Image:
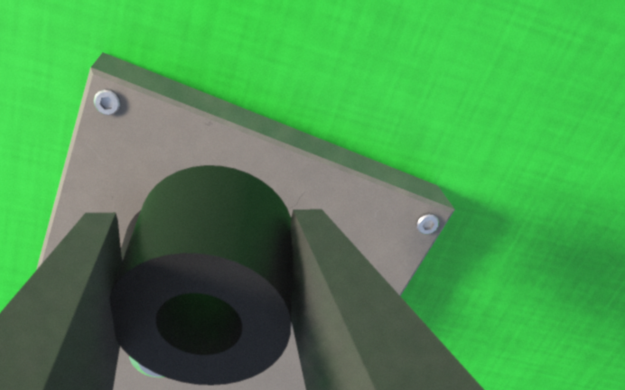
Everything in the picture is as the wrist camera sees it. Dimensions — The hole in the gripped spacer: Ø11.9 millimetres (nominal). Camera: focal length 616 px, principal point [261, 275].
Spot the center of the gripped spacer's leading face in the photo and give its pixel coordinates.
[216, 231]
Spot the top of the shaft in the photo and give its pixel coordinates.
[157, 362]
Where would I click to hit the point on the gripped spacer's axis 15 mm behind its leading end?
[205, 292]
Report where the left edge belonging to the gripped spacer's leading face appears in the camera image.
[140, 219]
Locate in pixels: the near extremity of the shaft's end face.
[158, 347]
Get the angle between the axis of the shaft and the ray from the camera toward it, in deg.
40
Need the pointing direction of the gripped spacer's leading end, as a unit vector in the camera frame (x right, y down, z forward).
[0.06, -0.64, 0.76]
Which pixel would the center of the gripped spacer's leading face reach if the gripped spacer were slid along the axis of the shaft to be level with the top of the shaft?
[216, 225]
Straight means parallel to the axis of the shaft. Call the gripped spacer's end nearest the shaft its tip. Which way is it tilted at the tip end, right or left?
right
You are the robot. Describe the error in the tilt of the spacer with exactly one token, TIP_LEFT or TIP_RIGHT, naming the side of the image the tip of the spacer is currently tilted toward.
TIP_RIGHT
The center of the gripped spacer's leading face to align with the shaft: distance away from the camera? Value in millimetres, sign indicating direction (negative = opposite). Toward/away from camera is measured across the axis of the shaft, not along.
30.5
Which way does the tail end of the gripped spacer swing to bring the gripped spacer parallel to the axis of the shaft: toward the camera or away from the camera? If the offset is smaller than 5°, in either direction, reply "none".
toward
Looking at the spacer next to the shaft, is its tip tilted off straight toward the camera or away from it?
Its tip is tilted off toward the camera.
